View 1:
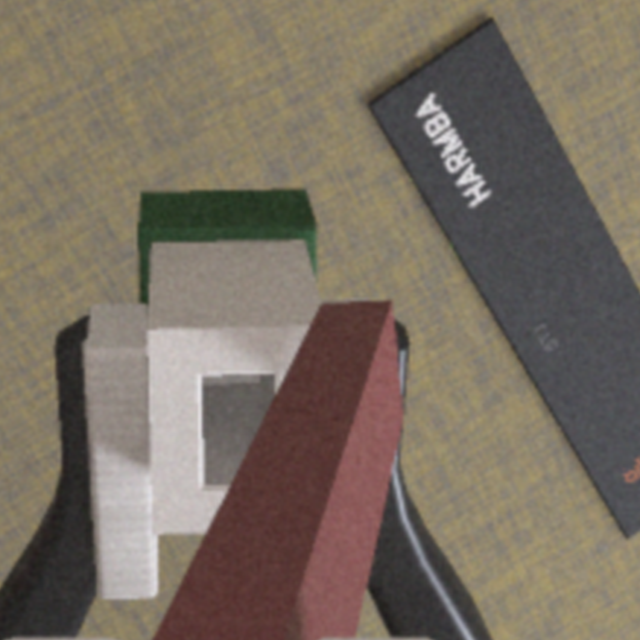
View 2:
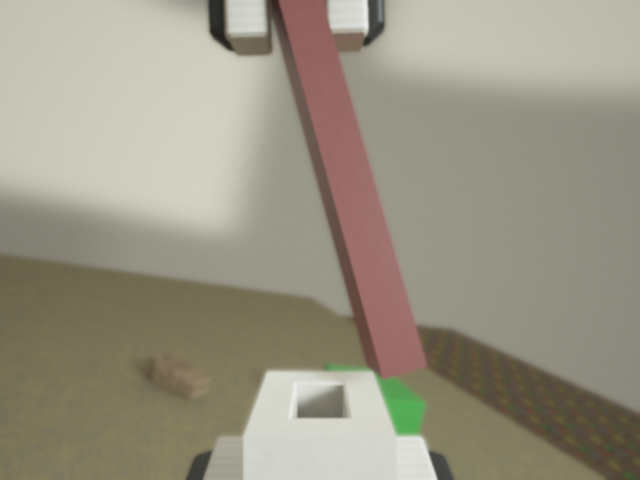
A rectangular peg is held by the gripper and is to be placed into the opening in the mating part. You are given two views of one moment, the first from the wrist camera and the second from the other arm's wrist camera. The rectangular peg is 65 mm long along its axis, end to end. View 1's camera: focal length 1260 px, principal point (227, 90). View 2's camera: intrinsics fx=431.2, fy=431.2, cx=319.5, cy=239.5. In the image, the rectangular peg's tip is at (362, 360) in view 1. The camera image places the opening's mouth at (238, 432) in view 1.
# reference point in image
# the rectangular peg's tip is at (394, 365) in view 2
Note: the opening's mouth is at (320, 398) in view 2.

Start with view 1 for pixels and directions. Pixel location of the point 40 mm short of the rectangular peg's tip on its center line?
(286, 580)
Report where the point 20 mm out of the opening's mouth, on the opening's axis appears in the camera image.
(251, 560)
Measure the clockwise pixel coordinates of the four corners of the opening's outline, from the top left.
(201, 377), (274, 375), (274, 485), (202, 487)
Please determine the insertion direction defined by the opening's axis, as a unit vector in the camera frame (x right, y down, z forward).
[-0.04, -0.25, 0.97]
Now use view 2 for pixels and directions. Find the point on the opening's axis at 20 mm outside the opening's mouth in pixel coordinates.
(320, 249)
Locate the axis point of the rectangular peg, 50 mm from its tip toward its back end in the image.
(310, 62)
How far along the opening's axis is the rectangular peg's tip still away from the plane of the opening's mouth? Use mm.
2 mm
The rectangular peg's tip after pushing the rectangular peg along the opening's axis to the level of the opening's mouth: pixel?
(394, 377)
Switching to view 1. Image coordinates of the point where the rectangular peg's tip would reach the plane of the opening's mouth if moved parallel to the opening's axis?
(359, 352)
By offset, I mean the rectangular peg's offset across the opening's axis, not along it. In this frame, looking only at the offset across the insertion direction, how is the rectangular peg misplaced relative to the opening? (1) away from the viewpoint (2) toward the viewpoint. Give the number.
2
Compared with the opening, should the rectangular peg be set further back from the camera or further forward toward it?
Further back
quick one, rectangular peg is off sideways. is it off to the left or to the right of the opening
to the right
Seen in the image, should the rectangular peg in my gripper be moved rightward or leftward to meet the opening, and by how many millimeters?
Leftward, 13 mm
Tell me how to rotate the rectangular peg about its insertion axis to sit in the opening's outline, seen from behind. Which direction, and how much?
Clockwise, 7 degrees
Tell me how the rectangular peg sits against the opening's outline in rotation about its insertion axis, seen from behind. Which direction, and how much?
Counterclockwise, 7 degrees
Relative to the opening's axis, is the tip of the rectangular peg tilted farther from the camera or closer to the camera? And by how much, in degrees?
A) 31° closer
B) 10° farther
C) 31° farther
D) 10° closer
B
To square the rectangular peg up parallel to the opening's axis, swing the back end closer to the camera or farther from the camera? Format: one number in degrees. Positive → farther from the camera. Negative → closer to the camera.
+10
